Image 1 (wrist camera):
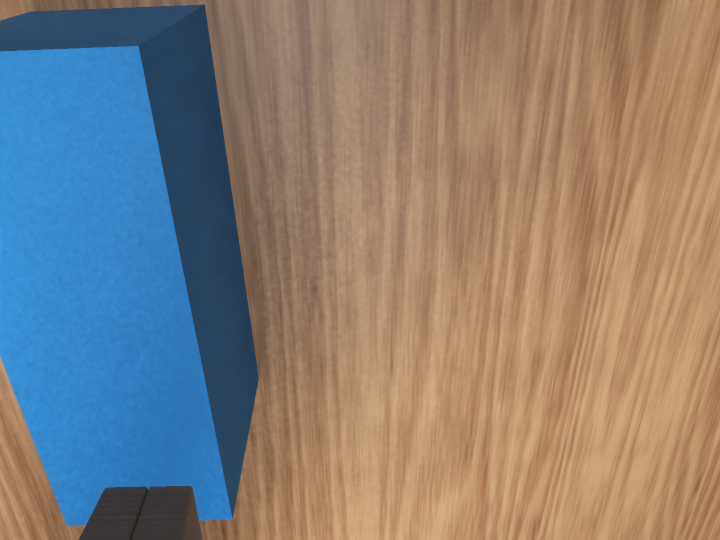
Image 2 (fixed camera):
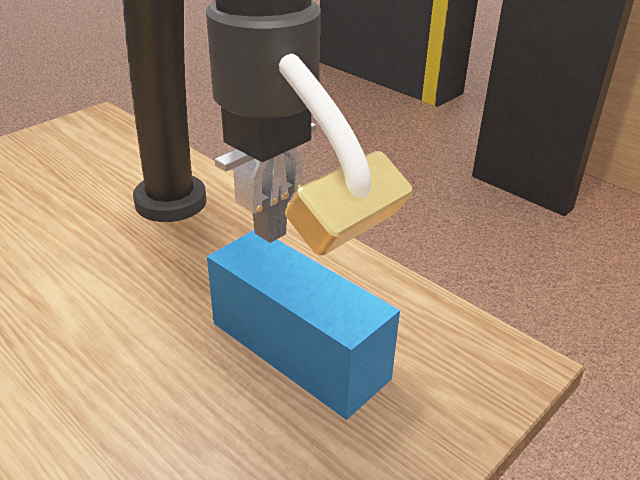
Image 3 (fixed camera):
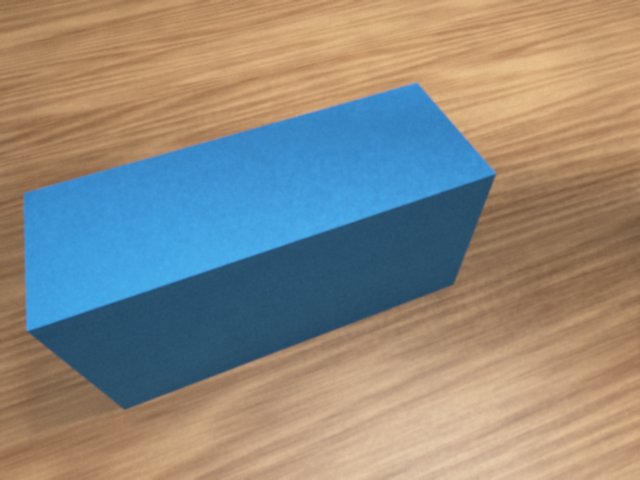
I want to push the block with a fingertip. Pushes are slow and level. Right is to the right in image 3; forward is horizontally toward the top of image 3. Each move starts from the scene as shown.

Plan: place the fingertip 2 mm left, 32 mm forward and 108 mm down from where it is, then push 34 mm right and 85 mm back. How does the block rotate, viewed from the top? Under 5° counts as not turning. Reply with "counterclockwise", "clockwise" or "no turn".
no turn

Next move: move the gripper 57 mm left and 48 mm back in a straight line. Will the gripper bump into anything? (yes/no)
no

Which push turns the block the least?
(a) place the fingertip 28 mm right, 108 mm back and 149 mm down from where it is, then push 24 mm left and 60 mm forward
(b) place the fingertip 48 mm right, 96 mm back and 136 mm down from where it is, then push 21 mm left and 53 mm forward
(b)

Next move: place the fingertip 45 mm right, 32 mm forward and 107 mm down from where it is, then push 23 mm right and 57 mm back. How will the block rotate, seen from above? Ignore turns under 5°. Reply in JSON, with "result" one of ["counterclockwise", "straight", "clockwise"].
{"result": "clockwise"}

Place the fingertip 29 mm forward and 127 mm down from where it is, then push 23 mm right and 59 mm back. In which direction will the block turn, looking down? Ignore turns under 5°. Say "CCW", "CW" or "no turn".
no turn

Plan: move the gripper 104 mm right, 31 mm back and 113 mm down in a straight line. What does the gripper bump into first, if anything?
The block

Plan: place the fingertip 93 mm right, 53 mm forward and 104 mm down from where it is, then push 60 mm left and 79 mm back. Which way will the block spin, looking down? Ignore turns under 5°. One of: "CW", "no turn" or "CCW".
CW

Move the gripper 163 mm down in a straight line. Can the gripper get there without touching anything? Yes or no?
No

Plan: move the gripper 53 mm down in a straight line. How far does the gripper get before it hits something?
All the way

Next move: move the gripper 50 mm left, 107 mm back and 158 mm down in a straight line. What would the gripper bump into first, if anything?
The block
